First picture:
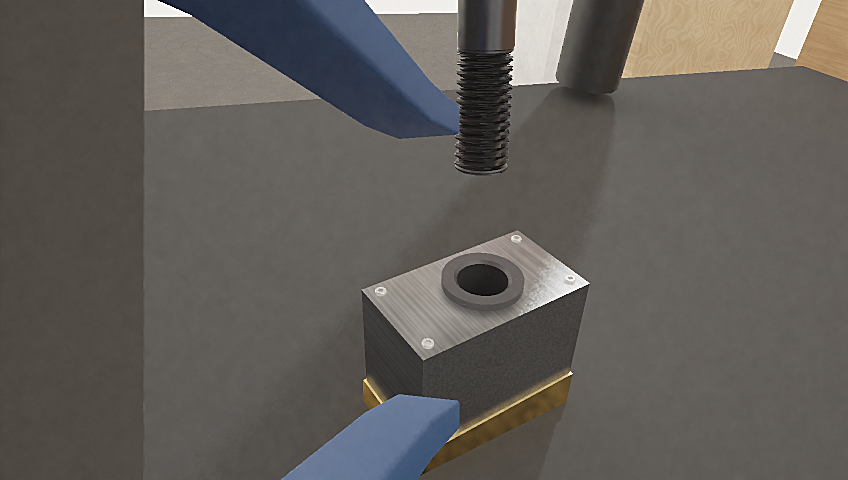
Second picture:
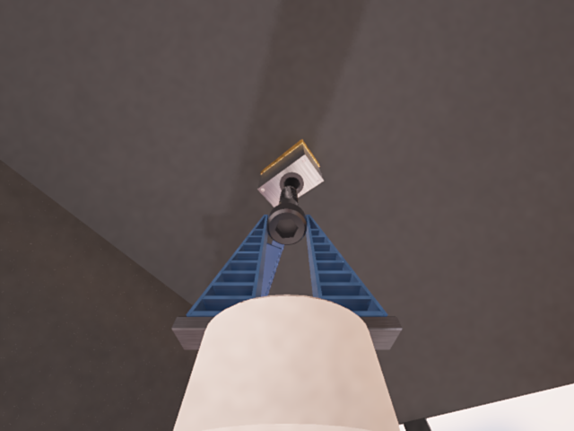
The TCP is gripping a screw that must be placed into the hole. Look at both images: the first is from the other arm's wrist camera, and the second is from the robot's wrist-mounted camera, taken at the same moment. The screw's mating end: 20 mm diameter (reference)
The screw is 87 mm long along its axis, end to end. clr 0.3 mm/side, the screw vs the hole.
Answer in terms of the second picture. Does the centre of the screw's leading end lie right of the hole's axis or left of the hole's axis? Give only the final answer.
Left
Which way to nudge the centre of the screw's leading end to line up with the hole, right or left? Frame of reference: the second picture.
Right
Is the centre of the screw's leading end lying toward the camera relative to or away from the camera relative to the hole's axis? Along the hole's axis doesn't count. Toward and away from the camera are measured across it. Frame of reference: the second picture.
Toward
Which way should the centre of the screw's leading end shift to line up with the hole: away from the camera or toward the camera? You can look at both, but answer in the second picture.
Away
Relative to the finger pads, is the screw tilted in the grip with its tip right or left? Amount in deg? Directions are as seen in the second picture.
2 deg right
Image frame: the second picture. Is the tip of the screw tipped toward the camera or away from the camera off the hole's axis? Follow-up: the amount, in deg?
11 deg away
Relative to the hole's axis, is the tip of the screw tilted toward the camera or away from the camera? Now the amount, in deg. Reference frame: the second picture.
11 deg away
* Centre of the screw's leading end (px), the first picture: (481, 167)
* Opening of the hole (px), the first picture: (482, 277)
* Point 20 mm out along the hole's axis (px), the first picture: (486, 235)
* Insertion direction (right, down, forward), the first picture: [-0.01, 0.82, 0.58]
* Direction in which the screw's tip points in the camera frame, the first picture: [0.00, 0.91, 0.42]
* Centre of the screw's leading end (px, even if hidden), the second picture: (289, 194)
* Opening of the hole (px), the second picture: (291, 184)
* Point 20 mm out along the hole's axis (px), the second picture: (292, 191)
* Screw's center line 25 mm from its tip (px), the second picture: (288, 201)
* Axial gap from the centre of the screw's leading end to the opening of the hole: 43.7 mm
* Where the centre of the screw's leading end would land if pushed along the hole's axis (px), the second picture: (288, 178)
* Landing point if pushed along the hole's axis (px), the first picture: (473, 262)
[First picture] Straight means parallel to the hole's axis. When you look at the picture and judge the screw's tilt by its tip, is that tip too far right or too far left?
The tip is too far right.
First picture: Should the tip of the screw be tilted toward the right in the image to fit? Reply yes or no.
no
